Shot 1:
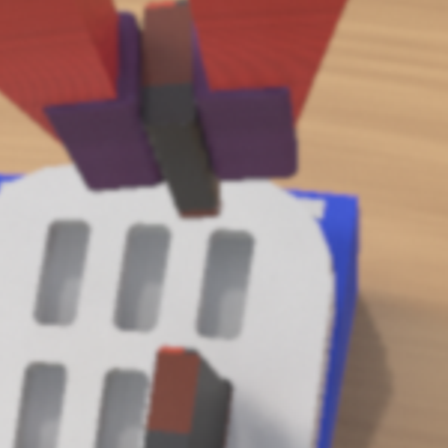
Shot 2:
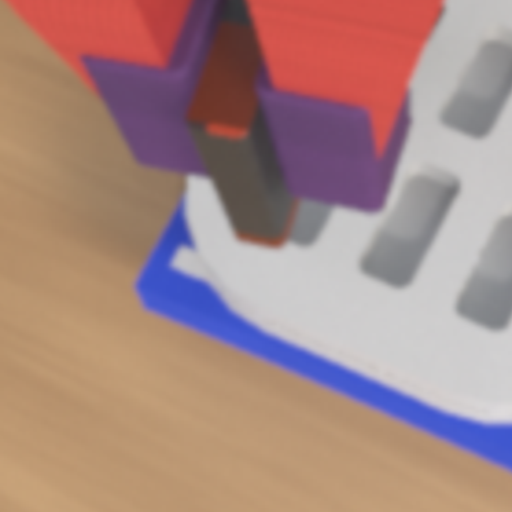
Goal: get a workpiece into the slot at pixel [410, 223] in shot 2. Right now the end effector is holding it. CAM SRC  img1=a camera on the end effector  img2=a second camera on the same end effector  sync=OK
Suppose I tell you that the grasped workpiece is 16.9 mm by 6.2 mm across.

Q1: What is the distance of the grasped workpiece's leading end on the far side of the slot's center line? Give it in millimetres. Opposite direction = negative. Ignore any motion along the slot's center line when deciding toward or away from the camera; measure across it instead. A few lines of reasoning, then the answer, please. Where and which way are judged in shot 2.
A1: Shot 2: tip at (279, 179), slot at (410, 223)
Shot 1: tip at (198, 163), slot at (142, 277)
Let g be the gap along the axis, d the offset away from shot 2's camera, and s the offset to the right in shot 2
s ≈ -15.7 mm
In shot 2 it looks 3.8 mm out along the axis: 0.38 g + 0.92 d + 0.1 s = 3.8
In shot 1 it looks 7.3 mm out along the axis: 0.35 g - 0.88 d + 0.33 s = 7.3
Solving: g = 24.7 mm, d = -4.4 mm
Answer: -4.4

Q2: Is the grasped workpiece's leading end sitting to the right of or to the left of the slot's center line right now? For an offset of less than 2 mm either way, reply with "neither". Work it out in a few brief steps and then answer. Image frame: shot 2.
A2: Tip at (279, 179), slot at (410, 223)
Gap along the axis ≈ 24.7 mm
Pushed straight in, it lands at (289, 255)
Its miss has a component of 121.6 px left
Scale that way ≈ 7.75 px/mm
Offset = 121.6 / 7.75 = 15.7 mm
Answer: left

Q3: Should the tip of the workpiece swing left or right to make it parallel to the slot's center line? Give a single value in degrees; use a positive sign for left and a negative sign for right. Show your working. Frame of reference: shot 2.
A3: Tip at (279, 179)
30 mm back along its center line: (242, 58)
If it were straight, that would be at (264, 52)
The difference has a component of 22.3 px left
At about 10.81 px/mm, that's 22.3 / 10.81 = 2.1 mm
Its tail end leans asin(2.1 / 30) = 4° that way, so its tip points right
Answer: +4

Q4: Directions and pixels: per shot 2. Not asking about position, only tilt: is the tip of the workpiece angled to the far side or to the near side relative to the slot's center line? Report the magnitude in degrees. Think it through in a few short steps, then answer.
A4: If it were straight, the workpiece would be seen about 24° from end-on
It's seen about 24° from end-on
Its tail end leans 24 - 24 = 0°
Answer: 0°

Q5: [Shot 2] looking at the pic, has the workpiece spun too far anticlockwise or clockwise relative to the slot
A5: anticlockwise
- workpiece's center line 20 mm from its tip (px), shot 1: (180, 100)
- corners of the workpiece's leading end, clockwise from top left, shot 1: (176, 112), (220, 109), (222, 217), (177, 220)
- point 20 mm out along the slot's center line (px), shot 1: (110, 240)
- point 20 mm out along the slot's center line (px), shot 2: (417, 160)
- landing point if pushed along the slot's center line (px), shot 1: (226, 218)

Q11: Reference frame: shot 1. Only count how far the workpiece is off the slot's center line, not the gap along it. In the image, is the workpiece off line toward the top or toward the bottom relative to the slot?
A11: Toward the top

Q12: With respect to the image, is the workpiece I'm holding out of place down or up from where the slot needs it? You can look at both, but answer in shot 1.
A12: up
